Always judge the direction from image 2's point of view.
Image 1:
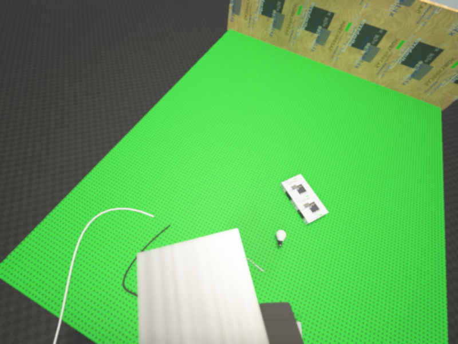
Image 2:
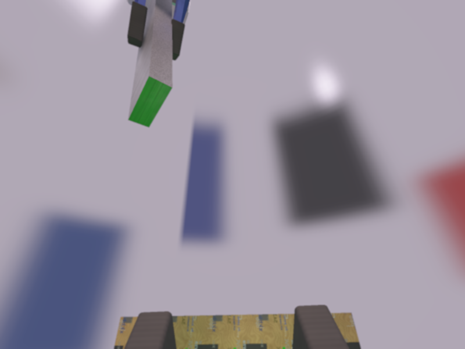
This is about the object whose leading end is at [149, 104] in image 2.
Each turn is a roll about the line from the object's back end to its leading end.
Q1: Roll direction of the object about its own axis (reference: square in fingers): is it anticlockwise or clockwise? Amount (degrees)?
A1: 11 deg clockwise
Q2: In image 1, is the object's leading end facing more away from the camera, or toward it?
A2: Away
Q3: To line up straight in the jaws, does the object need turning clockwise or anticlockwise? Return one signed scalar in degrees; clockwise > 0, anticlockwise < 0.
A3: -11
